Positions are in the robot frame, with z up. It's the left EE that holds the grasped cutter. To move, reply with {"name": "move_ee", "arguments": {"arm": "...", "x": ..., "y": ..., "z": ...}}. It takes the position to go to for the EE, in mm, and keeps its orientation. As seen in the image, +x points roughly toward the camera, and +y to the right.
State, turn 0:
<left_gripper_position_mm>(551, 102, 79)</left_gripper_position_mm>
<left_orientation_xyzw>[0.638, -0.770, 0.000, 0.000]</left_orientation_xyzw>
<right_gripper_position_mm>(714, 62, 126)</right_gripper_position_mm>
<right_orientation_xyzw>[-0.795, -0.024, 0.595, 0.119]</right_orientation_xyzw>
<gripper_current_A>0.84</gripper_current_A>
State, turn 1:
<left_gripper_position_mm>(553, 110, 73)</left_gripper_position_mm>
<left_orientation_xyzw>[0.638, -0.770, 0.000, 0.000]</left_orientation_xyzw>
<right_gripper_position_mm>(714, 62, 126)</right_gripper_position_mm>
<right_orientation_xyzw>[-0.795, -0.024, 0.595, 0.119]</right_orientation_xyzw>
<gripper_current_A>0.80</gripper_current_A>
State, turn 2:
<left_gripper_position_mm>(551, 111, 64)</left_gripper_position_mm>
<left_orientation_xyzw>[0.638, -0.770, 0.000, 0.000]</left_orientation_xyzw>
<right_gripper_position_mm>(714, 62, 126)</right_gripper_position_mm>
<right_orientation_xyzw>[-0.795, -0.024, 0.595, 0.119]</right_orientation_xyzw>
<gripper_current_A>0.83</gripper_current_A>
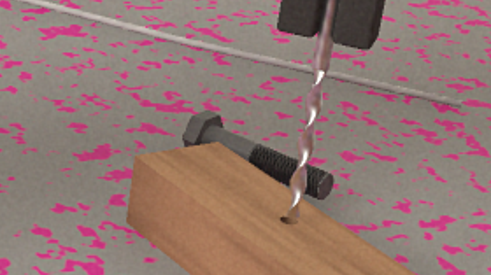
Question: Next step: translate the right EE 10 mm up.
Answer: {"name": "move_ee", "arguments": {"arm": "right", "x": 714, "y": 62, "z": 136}}

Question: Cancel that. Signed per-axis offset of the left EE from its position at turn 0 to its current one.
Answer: (0, 9, -15)

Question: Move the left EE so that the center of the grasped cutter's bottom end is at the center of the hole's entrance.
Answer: {"name": "move_ee", "arguments": {"arm": "left", "x": 551, "y": 110, "z": 63}}
